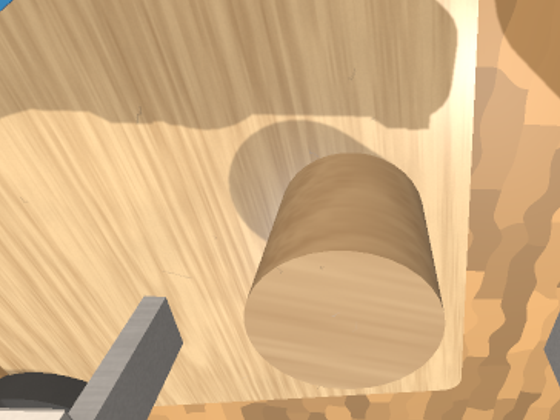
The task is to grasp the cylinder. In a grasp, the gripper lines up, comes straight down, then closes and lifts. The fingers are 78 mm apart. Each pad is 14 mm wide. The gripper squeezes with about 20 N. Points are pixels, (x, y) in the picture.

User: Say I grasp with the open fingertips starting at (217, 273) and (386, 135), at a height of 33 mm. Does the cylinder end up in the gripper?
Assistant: No
